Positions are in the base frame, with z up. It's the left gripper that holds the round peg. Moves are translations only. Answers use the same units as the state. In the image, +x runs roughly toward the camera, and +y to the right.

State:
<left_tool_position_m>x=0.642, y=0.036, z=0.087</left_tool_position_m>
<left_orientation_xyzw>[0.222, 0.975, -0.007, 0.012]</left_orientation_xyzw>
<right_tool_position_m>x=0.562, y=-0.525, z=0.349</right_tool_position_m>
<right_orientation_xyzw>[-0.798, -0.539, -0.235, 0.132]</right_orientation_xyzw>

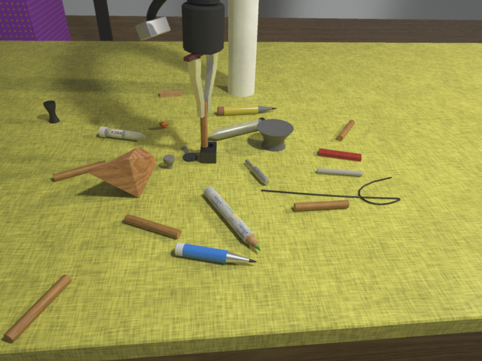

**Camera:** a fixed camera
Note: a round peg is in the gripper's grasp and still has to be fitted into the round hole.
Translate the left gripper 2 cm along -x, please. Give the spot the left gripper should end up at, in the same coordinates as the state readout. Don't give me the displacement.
x=0.622, y=0.036, z=0.087
